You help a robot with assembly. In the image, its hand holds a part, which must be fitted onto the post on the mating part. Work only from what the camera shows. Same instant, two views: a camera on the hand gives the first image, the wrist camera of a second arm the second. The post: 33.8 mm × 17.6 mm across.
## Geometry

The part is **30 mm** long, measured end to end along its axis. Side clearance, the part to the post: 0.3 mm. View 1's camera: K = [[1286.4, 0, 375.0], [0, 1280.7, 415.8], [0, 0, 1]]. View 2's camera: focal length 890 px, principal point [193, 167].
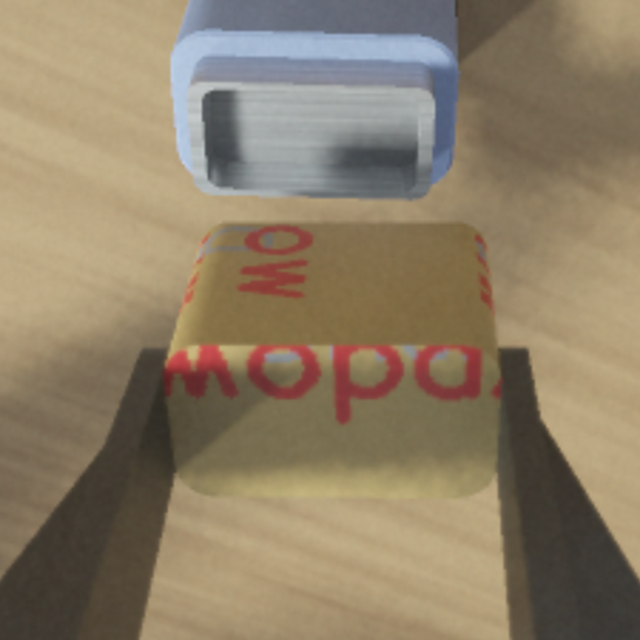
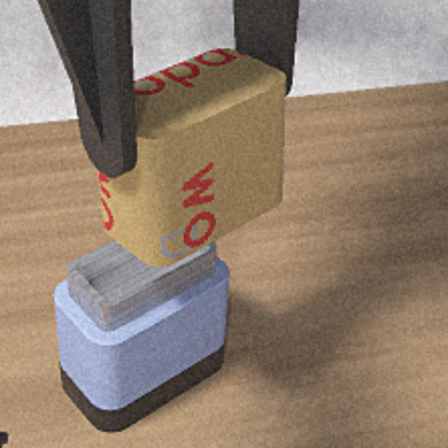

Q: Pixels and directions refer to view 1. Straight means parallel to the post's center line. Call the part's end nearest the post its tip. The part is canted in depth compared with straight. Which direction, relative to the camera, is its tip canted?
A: Away from the camera
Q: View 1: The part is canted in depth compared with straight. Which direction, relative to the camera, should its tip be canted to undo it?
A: Toward the camera
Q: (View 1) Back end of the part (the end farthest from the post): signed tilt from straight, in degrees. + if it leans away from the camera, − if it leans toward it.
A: -6°
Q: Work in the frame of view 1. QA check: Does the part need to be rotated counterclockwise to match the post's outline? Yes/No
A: No
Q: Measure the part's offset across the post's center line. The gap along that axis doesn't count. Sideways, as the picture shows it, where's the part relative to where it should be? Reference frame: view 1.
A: Too far right
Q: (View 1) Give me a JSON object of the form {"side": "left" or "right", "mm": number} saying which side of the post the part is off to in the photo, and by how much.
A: {"side": "right", "mm": 6}
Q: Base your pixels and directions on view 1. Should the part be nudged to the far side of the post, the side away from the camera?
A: No
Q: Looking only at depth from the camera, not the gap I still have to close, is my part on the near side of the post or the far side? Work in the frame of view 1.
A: It's on the far side.
